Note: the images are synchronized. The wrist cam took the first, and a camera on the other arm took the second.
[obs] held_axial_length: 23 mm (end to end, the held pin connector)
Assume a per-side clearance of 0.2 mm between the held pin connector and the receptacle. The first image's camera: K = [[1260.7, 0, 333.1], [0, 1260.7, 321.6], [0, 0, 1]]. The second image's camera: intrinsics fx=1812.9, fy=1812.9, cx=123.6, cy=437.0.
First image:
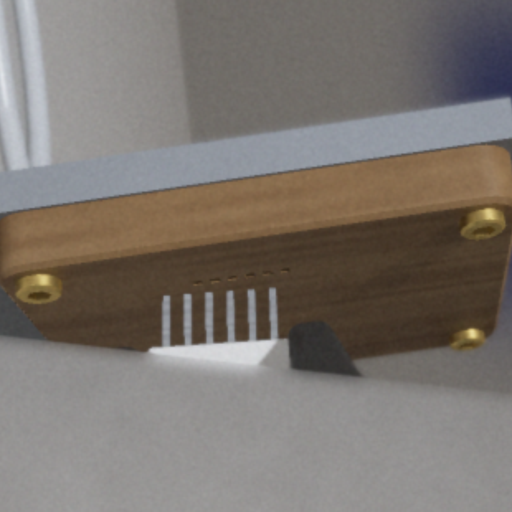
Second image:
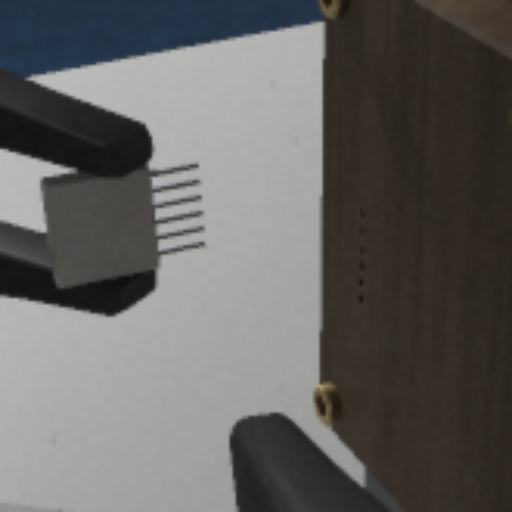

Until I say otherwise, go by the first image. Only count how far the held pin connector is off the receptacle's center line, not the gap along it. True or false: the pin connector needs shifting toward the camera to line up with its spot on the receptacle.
False

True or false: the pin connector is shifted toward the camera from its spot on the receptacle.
True

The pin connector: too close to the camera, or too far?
Too close

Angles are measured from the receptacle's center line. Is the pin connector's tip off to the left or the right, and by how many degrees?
The right, 4°

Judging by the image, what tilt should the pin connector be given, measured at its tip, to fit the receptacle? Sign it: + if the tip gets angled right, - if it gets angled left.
-4°

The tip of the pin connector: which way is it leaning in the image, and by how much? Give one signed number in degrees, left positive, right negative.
-4°

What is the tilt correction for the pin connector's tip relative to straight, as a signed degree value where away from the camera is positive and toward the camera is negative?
-6°

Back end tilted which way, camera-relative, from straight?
Toward the camera.

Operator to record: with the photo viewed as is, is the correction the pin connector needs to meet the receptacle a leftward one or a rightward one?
Rightward

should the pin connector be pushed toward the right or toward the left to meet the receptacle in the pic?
toward the right

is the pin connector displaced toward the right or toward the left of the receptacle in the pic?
toward the left
